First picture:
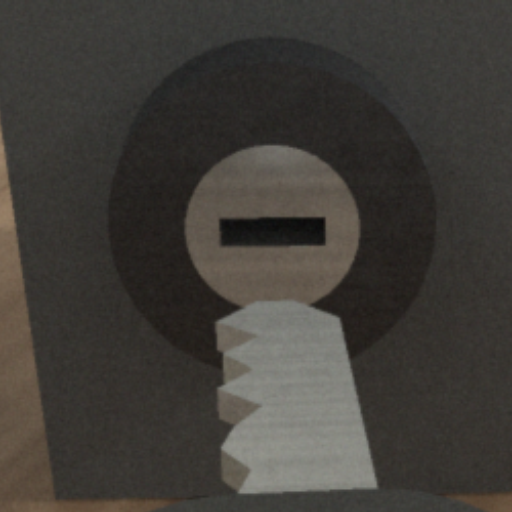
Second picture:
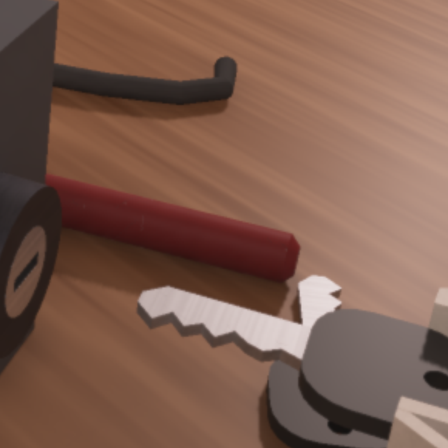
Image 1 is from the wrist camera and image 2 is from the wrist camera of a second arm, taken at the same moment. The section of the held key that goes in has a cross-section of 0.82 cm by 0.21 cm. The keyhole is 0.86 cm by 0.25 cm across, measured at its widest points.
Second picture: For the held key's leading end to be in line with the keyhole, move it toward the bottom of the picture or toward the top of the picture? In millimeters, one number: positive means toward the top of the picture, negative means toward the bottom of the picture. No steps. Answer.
-0.9
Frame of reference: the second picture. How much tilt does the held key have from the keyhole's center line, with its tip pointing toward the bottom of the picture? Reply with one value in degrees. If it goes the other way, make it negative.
2
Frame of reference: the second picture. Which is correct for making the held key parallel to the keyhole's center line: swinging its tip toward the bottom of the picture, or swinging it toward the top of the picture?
Up
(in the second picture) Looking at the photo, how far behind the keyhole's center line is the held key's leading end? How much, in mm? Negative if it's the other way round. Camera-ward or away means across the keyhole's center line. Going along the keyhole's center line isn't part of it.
-0.5
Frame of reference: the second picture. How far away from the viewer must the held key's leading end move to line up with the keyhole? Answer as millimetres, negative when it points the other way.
0.5
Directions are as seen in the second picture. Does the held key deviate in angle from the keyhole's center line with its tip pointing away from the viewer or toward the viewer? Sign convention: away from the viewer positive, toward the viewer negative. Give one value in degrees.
-2
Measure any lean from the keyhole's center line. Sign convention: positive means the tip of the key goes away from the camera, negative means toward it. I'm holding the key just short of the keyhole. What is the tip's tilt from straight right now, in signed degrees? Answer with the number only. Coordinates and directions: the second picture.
-2
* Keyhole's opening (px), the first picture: (272, 231)
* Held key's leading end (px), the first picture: (275, 314)
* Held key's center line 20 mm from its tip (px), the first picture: (294, 472)
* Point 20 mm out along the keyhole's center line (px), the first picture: (272, 341)
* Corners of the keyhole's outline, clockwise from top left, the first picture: (219, 217), (325, 216), (325, 245), (220, 247)
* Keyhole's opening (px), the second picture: (26, 271)
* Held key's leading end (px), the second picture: (139, 302)
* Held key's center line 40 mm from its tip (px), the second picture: (422, 385)
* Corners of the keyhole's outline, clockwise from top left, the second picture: (38, 250), (37, 263), (13, 293), (14, 280)
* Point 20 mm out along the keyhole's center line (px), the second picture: (150, 312)
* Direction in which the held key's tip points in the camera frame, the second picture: [-0.92, -0.22, 0.32]
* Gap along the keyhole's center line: 18.1 mm
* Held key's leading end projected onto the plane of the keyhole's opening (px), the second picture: (26, 265)
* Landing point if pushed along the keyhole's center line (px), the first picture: (274, 219)
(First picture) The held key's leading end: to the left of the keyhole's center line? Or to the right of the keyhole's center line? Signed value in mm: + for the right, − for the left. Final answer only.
0.2
